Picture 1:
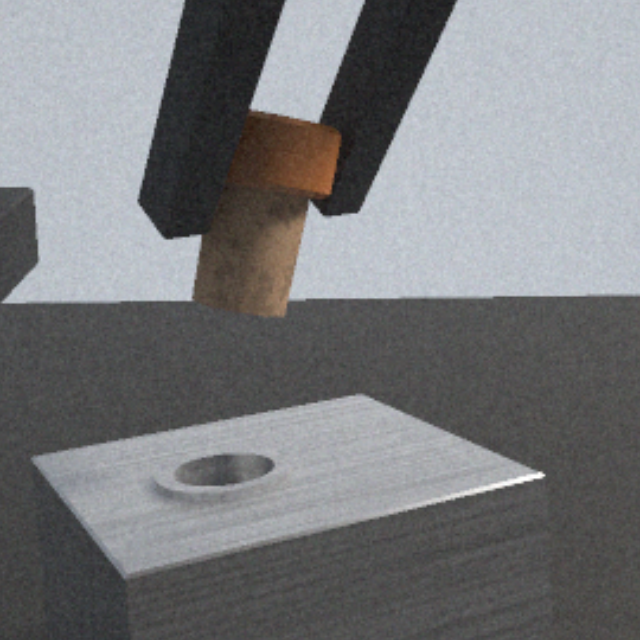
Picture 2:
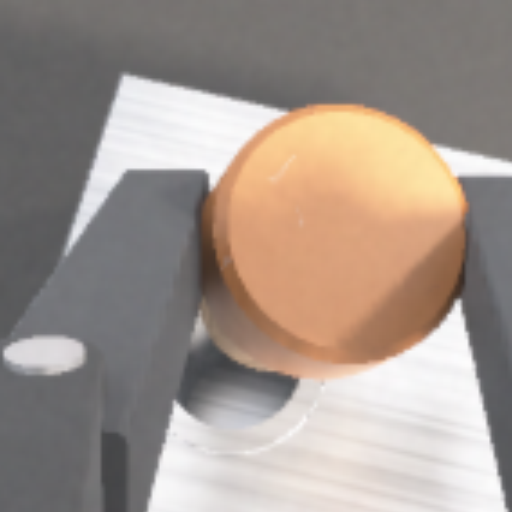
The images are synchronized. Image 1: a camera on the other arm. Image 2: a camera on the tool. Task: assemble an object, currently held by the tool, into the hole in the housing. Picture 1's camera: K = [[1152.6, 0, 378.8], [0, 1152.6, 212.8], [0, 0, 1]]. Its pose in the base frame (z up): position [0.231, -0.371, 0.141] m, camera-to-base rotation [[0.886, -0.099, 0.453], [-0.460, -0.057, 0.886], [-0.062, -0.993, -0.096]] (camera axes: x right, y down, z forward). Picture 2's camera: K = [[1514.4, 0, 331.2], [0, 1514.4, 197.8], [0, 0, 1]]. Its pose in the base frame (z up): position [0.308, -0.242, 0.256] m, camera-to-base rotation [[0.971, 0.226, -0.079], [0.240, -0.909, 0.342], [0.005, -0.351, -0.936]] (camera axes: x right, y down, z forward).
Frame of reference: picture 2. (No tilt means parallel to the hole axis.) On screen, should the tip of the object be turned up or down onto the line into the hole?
down

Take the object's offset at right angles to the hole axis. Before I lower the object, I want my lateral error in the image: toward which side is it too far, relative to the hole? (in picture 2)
The right.

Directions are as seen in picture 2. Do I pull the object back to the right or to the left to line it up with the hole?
left
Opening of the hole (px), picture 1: (223, 469)
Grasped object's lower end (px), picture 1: (238, 306)
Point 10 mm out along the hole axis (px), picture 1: (218, 407)
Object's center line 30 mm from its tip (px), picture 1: (273, 120)
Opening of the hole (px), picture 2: (233, 360)
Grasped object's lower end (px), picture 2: (270, 297)
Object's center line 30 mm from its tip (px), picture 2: (347, 230)
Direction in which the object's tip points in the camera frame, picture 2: [-0.24, 0.24, 0.94]
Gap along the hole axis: 0.0251 m
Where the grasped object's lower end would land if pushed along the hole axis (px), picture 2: (277, 359)
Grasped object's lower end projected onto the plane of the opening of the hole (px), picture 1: (250, 460)

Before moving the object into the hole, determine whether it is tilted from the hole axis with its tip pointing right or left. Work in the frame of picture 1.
Left

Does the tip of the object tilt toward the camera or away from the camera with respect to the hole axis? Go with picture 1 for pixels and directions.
Toward

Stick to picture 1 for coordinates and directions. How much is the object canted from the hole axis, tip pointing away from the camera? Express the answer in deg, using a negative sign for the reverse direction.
-3
